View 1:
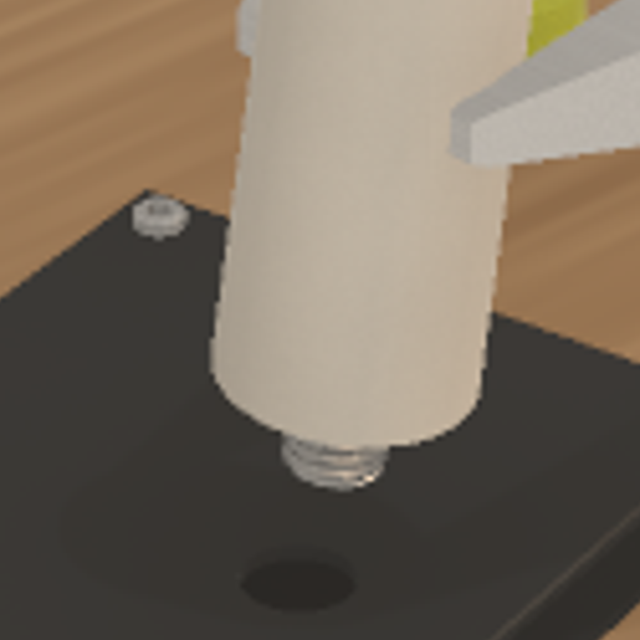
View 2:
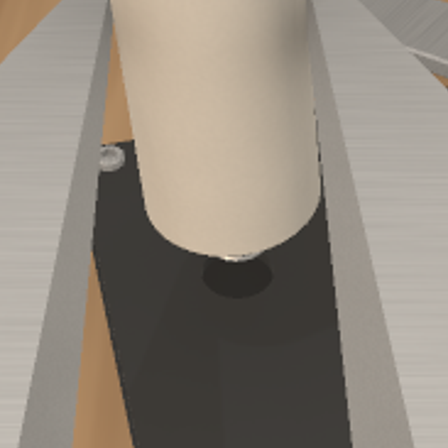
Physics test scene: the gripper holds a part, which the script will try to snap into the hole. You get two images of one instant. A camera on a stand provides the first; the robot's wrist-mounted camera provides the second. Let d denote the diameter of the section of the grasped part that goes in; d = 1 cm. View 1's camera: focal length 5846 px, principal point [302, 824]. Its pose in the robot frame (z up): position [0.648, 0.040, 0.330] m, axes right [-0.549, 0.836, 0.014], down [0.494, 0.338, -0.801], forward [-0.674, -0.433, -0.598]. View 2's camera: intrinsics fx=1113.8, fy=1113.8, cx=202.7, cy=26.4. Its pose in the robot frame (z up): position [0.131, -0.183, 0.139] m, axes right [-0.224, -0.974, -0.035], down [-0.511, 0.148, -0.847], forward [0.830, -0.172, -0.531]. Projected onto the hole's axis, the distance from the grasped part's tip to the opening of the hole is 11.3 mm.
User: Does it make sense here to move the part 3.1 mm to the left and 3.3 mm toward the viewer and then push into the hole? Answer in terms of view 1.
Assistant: Not yet. Tilt the part's upper end 6° to the left, pivoting on its tip. Then make that move, and push it straight in.
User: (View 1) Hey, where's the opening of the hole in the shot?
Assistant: [298, 578]
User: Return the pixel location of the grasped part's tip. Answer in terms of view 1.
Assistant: [333, 461]
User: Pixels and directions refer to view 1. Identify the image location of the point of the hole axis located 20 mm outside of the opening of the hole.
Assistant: [301, 402]
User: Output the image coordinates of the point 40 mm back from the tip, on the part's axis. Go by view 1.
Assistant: [383, 98]
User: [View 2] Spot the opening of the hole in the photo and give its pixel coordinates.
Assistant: [237, 271]
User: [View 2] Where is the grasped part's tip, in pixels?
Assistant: [238, 238]
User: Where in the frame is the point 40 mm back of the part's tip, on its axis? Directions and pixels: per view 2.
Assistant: [211, 23]
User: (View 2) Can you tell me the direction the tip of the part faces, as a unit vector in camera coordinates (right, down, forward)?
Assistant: [0.10, 0.80, 0.59]
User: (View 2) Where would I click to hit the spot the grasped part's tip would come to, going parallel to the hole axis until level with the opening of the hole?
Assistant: [239, 292]
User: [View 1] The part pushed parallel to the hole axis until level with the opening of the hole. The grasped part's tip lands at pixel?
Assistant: [331, 559]
